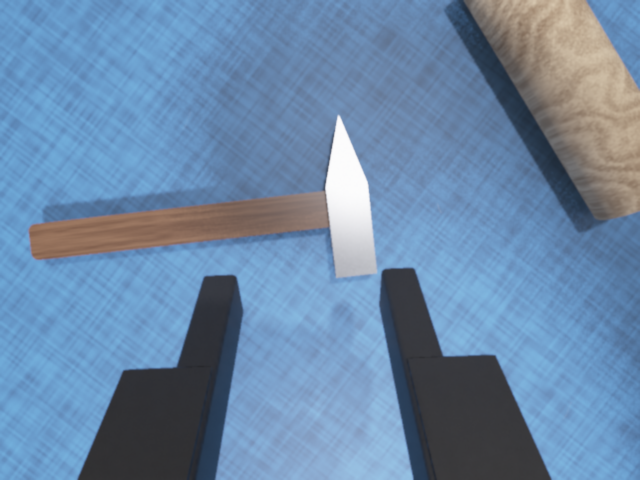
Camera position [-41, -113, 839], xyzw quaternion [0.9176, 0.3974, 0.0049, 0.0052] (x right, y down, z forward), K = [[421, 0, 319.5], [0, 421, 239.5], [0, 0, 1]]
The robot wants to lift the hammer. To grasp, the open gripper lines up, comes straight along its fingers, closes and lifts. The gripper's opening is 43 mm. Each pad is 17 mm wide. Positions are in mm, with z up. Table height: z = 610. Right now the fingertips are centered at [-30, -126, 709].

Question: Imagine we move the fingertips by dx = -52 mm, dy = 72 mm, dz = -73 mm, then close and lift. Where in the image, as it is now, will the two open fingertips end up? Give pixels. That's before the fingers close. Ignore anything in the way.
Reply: [303, 90] and [393, 86]

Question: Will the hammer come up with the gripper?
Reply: No

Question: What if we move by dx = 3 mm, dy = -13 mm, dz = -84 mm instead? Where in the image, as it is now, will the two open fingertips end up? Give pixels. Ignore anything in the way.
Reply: [256, 291] and [341, 287]

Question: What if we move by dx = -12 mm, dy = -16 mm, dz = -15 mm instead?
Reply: [190, 293] and [315, 288]
